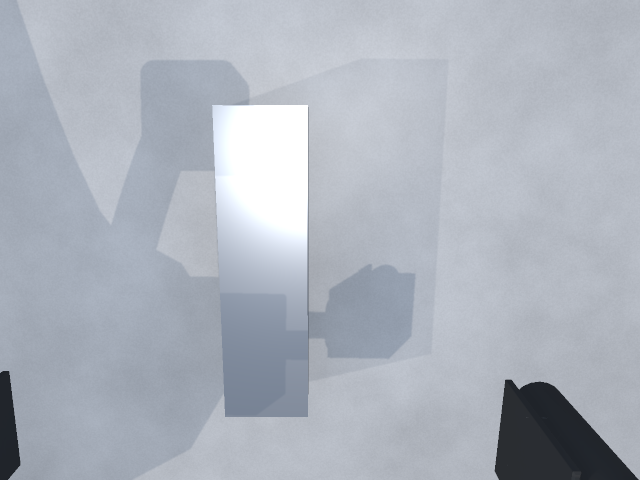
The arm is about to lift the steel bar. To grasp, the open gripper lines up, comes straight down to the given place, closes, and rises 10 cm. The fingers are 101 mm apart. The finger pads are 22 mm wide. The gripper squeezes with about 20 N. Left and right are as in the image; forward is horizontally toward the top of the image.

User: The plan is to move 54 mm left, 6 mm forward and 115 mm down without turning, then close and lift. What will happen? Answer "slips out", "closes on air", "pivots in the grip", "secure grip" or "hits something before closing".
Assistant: hits something before closing

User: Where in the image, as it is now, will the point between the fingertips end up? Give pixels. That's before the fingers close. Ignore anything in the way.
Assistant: (158, 255)

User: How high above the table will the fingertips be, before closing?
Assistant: 7 mm

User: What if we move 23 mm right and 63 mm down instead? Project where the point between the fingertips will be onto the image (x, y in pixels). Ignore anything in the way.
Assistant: (349, 312)

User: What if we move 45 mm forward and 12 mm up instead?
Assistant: (245, 223)

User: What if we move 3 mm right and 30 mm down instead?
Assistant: (282, 356)

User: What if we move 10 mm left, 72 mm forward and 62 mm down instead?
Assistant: (241, 83)

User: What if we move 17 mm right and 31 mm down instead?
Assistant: (336, 355)

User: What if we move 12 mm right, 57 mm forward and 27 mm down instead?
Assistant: (316, 138)
